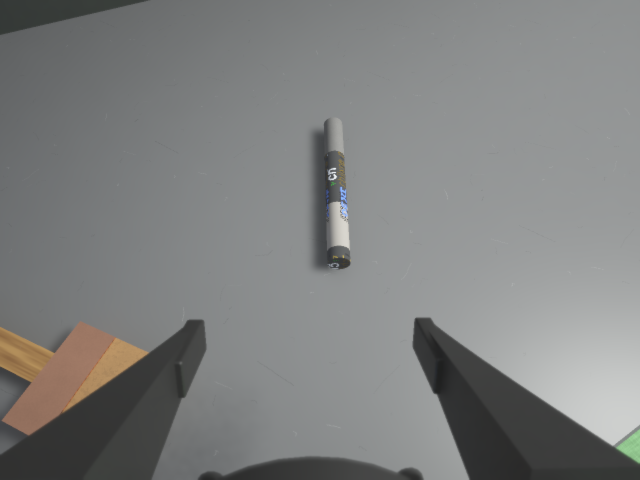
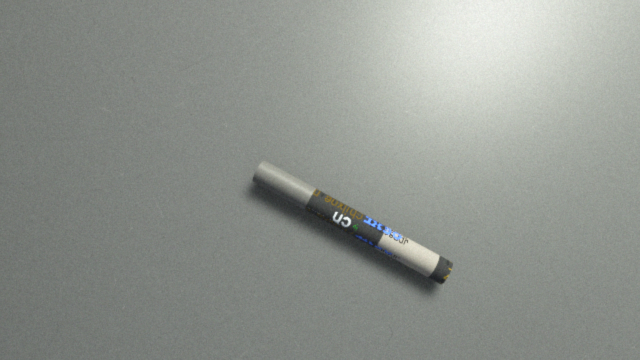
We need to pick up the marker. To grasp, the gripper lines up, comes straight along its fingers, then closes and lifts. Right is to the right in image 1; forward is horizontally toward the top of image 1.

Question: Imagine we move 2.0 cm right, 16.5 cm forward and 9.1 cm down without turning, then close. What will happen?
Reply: It's held firmly, and lifts cleanly.
